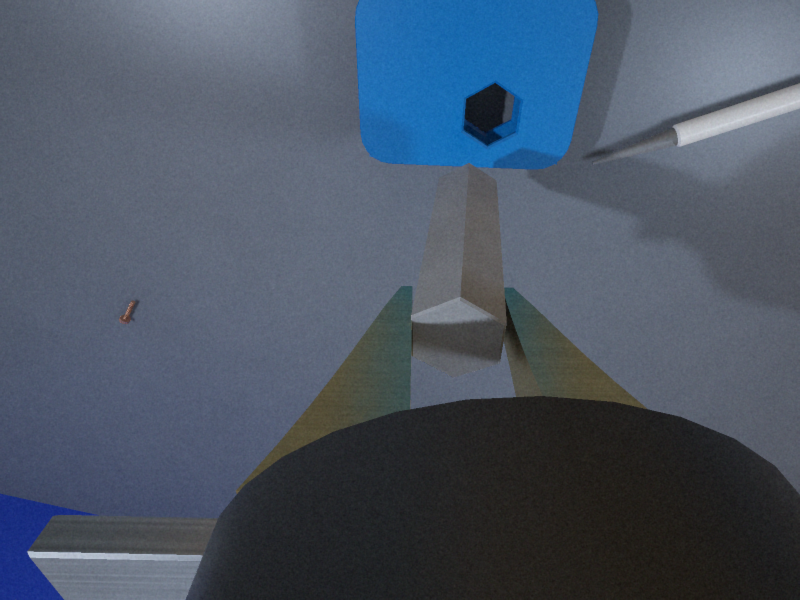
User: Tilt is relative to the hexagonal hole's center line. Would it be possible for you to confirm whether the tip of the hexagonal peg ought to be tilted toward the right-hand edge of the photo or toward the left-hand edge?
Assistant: It ought to be tilted toward the left-hand edge.
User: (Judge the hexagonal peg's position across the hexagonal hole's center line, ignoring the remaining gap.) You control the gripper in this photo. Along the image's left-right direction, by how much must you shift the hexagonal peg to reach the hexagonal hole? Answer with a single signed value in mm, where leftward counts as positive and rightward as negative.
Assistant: -14.6 mm
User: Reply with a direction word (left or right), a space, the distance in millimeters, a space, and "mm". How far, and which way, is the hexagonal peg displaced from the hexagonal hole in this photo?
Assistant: left 14.6 mm
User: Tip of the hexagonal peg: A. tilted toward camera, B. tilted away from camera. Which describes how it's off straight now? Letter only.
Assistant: B
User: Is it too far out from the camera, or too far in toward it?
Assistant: Too far out from the camera, 17.6 mm.
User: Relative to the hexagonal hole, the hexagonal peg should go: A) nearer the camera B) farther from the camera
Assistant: A
